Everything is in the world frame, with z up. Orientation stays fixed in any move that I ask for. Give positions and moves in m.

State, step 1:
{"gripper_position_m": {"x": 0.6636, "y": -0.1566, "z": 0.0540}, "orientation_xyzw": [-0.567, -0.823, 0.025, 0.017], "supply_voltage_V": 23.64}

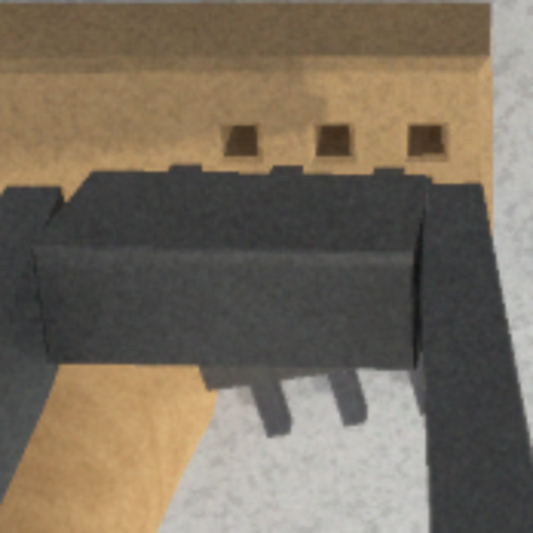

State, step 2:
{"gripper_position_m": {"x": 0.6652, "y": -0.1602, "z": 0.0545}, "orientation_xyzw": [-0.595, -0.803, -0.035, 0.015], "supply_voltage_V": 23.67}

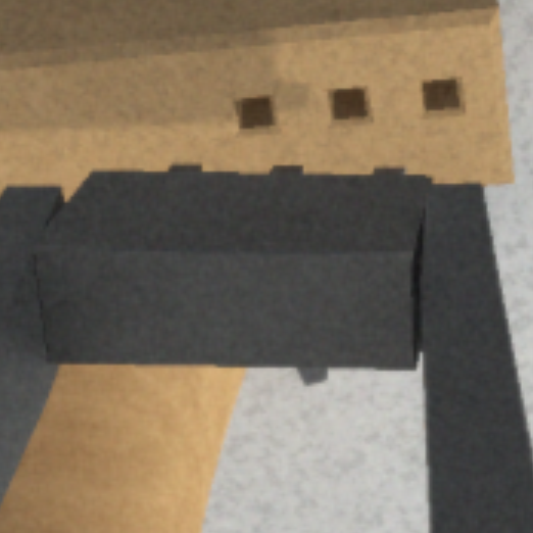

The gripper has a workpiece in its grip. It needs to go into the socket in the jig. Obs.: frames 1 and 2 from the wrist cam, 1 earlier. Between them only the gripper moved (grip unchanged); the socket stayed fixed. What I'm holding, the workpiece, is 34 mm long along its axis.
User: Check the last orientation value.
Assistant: [-0.595, -0.803, -0.035, 0.015]
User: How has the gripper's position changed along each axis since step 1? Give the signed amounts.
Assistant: {"x": 0.0016, "y": -0.0036, "z": 0.0005}
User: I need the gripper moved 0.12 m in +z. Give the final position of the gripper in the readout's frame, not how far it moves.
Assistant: {"x": 0.6652, "y": -0.1602, "z": 0.1745}
